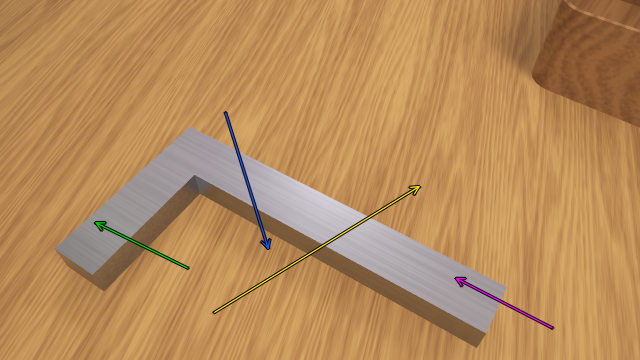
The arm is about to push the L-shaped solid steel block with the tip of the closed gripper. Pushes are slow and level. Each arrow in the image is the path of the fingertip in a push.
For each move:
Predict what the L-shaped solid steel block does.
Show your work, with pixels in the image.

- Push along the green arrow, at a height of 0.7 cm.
Center of mass: (266, 222)
Path: (187, 268) to (96, 222)
Looking along the push, its line passes 3.0 cm left of the center of mass.
Pushing on the left turns it clockwise.
Answer: It slides, and turns clockwise by about 10° (seen from above).
